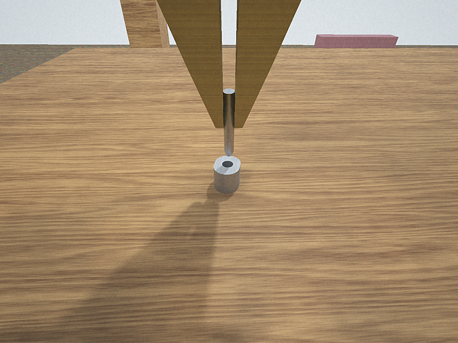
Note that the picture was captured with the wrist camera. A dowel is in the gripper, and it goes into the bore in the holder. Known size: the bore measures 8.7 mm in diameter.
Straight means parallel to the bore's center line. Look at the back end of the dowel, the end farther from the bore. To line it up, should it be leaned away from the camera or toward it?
Away
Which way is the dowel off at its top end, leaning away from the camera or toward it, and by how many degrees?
Toward the camera, 6°
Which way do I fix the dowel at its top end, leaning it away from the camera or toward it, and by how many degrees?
Away from the camera, 6°
